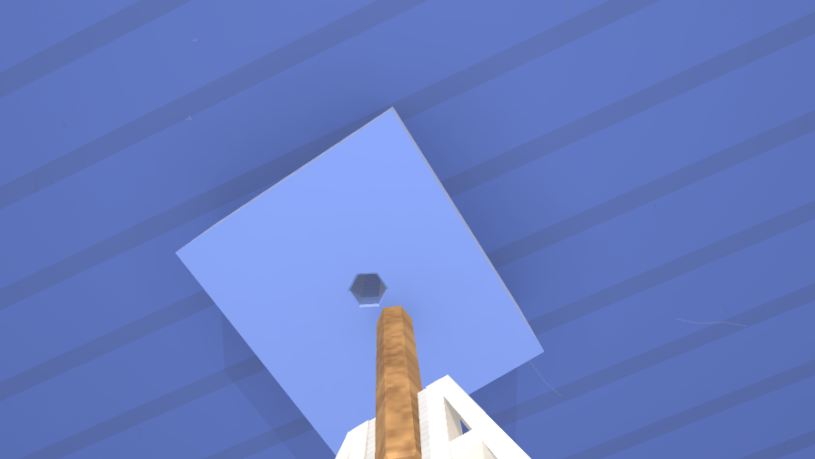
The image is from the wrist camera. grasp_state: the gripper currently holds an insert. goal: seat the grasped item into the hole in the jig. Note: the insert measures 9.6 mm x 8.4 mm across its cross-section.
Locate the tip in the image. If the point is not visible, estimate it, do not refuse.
(394, 320)
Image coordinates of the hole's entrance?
(368, 290)
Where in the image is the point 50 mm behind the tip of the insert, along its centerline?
(401, 429)
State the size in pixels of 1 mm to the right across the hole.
3.7
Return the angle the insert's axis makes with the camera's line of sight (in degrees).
23°
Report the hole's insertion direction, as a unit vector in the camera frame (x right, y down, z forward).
[-0.02, -0.25, 0.97]
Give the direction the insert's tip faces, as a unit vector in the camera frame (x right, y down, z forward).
[-0.05, -0.23, 0.97]
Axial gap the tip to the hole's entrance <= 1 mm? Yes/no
Yes
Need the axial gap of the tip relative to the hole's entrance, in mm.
0 mm
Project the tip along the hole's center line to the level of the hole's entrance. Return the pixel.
(394, 319)
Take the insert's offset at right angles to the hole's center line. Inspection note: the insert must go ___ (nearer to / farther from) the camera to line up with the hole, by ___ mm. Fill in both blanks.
Nearer to, 8 mm
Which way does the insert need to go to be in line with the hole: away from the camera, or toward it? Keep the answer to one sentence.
It needs to go toward the camera.
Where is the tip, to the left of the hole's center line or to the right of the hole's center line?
Right
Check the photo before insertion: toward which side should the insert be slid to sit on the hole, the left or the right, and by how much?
The left, 8 mm
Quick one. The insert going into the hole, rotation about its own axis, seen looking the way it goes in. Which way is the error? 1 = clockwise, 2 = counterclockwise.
2
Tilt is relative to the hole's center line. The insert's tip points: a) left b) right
a
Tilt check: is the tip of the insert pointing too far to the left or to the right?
left
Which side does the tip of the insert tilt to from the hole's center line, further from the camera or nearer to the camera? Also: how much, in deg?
Further, 1°
